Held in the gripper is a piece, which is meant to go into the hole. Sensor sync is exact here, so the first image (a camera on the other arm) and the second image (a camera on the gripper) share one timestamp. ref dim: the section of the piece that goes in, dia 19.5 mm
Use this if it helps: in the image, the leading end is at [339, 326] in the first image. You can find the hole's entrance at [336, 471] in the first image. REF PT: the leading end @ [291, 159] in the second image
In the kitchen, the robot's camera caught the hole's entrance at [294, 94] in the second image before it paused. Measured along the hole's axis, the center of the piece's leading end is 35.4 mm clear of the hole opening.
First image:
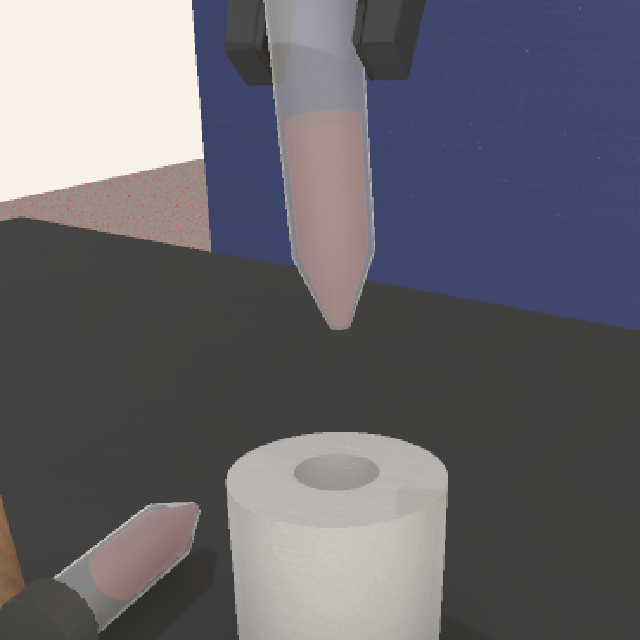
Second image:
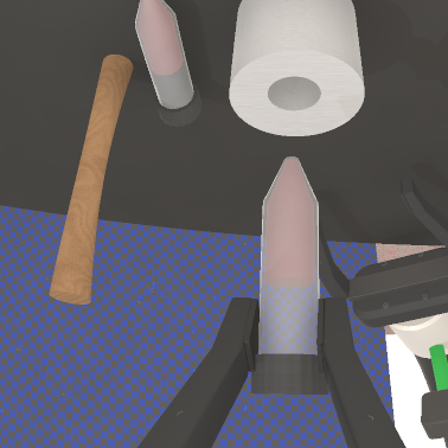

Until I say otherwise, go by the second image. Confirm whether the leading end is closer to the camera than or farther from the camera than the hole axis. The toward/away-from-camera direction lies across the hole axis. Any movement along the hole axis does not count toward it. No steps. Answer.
closer

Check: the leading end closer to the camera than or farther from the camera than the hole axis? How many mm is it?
closer, 5.8 mm

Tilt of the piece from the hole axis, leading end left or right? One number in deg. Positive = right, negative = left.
2.2

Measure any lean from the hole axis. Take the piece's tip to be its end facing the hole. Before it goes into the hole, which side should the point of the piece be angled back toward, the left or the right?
It should be angled back toward the left.

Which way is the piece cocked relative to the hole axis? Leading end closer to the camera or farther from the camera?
closer

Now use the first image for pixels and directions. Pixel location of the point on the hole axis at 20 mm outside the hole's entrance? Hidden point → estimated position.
[335, 396]

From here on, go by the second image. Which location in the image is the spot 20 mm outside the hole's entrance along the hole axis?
[294, 133]

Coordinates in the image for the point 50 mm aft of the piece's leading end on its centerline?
[289, 295]

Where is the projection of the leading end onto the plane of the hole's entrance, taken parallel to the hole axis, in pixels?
[291, 85]

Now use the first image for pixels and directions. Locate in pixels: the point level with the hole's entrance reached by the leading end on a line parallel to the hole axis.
[341, 462]

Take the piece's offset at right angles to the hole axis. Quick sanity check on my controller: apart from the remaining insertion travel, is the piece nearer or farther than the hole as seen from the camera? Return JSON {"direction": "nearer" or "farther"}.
{"direction": "farther"}

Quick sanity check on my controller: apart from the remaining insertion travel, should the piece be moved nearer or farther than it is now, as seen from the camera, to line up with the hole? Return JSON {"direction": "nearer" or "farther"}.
{"direction": "nearer"}

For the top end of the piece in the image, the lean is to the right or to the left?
left

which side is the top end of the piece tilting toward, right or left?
left
